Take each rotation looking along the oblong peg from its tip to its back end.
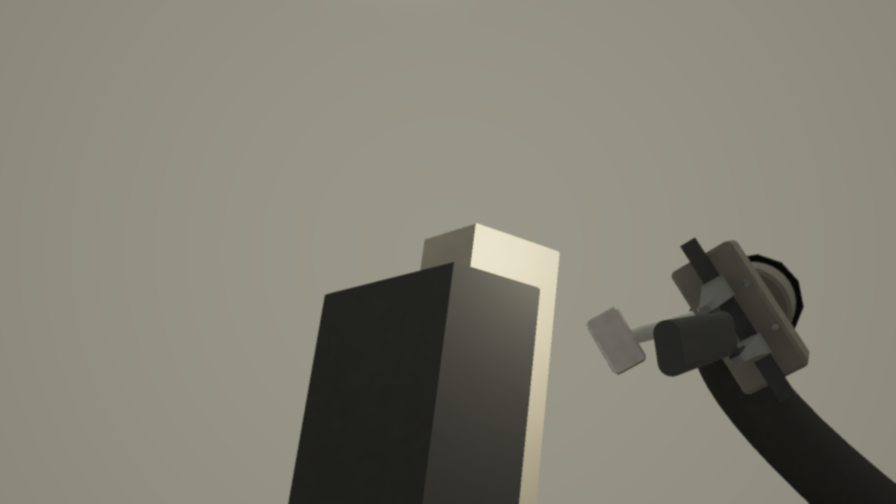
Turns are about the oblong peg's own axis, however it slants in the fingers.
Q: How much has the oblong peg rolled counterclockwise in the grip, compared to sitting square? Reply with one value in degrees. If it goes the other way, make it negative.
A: -22.3
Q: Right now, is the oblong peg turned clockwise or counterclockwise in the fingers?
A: Clockwise
